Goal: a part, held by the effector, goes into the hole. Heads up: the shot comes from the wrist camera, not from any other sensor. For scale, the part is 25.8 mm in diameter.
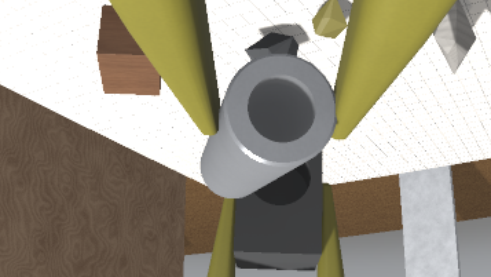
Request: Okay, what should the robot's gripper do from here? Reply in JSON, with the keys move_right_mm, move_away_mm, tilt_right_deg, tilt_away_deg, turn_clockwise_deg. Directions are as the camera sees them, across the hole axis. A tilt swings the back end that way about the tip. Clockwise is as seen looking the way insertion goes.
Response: {"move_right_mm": 18.8, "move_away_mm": 1.1, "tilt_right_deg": -8, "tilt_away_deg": 13, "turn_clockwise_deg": 0}
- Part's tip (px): (232, 165)
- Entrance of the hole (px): (279, 175)
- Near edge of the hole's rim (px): (281, 205)
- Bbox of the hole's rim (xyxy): [248, 146, 310, 205]
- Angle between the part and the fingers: 15 deg
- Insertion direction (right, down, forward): [0.00, 0.36, 0.93]
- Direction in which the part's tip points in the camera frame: [-0.15, 0.14, 0.98]
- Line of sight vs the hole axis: 19 deg
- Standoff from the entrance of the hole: 16.8 mm
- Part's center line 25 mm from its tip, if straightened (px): (229, 142)
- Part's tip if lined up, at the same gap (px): (280, 161)
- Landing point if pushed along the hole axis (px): (234, 179)
